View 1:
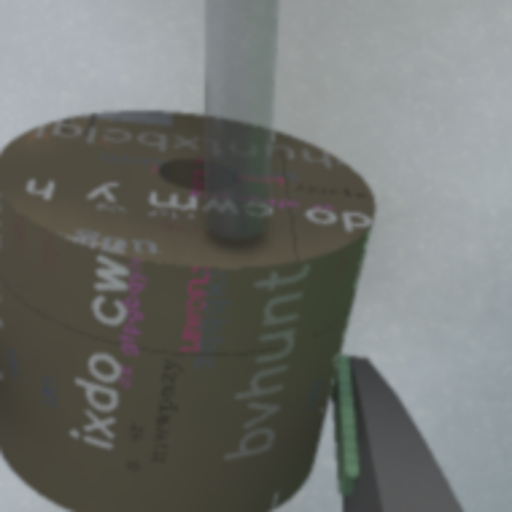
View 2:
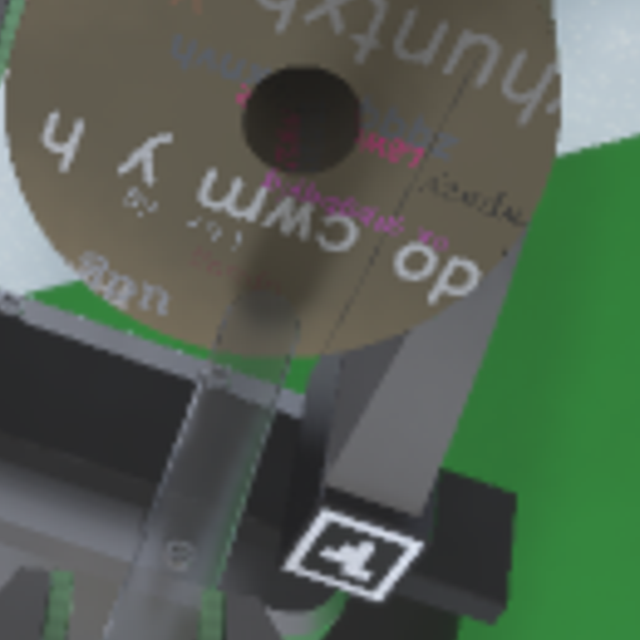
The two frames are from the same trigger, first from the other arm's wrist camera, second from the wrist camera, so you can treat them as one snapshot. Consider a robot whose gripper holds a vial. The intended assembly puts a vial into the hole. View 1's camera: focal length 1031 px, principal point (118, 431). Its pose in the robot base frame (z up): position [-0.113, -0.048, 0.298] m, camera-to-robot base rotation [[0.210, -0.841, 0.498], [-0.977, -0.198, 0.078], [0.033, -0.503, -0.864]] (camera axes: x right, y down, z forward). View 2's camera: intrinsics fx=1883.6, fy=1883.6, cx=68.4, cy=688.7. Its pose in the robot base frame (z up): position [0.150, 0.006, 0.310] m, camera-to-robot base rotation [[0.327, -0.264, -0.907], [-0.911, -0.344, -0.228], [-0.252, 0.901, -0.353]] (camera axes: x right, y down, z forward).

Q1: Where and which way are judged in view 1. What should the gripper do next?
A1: Tilt the vial's back end 7° right and 4° away from the camera, pivoting on its leading end. Shift the vial 6 mm left and 22 mm away from the camera. Then slide it straight in.
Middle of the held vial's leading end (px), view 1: (236, 225)
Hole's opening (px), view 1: (198, 174)
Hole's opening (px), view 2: (301, 121)
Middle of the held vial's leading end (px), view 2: (263, 320)
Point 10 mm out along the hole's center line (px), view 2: (296, 172)
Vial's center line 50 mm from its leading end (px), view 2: (154, 631)
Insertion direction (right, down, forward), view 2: [0.14, -0.71, 0.69]
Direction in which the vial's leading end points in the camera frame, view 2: [0.27, -0.70, 0.66]
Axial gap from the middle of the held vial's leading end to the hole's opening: 3 mm
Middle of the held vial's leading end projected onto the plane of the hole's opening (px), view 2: (265, 307)
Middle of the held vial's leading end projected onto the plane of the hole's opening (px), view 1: (233, 242)
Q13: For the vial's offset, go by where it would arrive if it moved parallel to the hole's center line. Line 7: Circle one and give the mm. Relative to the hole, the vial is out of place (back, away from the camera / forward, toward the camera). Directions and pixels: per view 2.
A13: Back, away from the camera, 23 mm
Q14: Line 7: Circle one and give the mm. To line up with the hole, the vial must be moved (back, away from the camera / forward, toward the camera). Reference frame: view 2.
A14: Forward, toward the camera, 23 mm
